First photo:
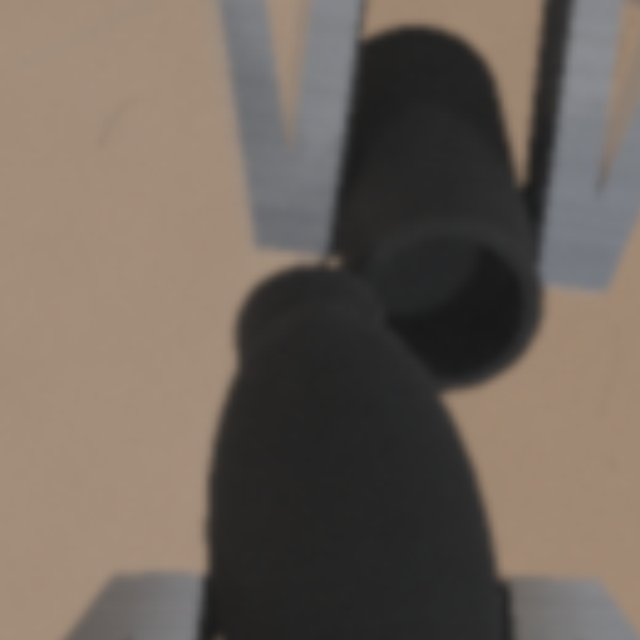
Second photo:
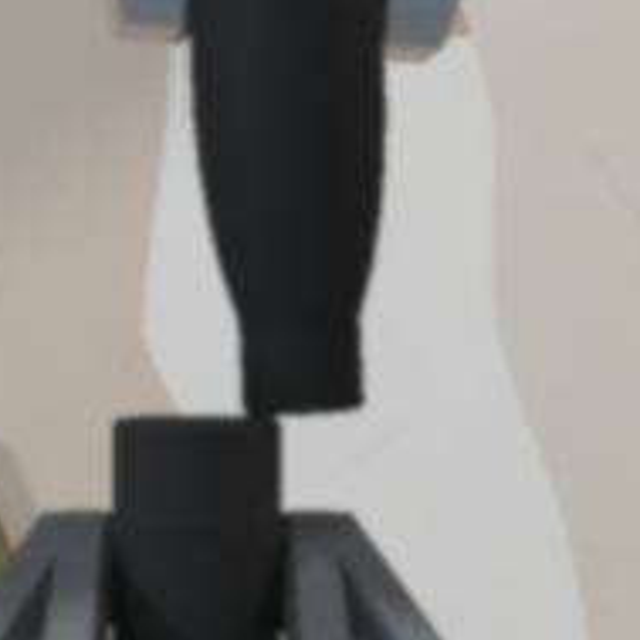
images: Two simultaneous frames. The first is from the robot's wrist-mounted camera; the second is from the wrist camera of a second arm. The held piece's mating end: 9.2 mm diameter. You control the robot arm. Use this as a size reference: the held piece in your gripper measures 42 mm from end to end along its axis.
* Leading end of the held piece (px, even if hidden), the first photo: (309, 328)
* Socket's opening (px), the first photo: (443, 309)
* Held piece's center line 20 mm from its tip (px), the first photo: (339, 500)
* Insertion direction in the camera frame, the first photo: [-0.04, -0.42, 0.90]
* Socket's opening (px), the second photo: (197, 417)
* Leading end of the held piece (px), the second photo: (303, 410)
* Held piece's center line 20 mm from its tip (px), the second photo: (290, 142)
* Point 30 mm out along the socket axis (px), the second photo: (197, 12)
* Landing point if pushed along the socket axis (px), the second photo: (303, 416)
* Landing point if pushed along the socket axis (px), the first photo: (309, 324)
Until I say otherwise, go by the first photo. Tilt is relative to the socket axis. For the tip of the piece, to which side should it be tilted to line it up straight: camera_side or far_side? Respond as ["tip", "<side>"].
["tip", "camera_side"]
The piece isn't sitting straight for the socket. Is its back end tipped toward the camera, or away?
Toward
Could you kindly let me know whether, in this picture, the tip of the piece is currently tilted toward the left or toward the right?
The tip is tilted toward the left.
